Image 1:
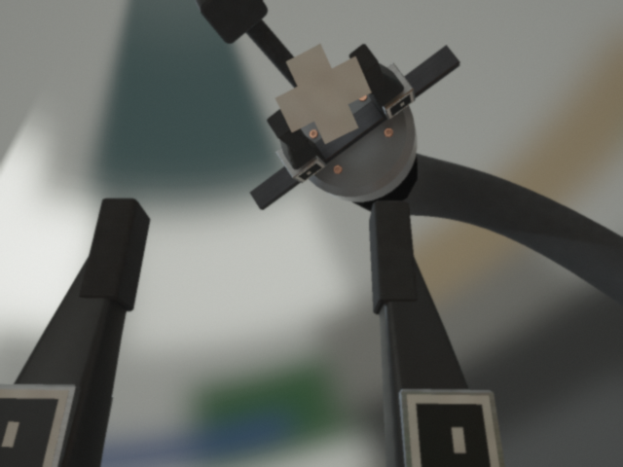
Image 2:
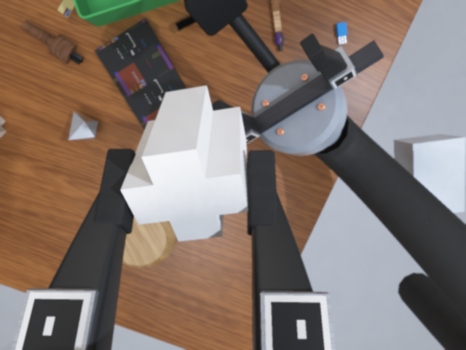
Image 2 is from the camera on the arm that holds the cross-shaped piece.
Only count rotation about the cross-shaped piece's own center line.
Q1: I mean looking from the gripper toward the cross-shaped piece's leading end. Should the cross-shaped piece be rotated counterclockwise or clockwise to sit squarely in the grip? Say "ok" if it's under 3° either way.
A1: Clockwise
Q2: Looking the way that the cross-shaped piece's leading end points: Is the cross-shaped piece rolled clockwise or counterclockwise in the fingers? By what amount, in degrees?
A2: Counterclockwise, 10.5°
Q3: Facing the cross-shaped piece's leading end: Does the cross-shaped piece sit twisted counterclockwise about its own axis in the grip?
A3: No
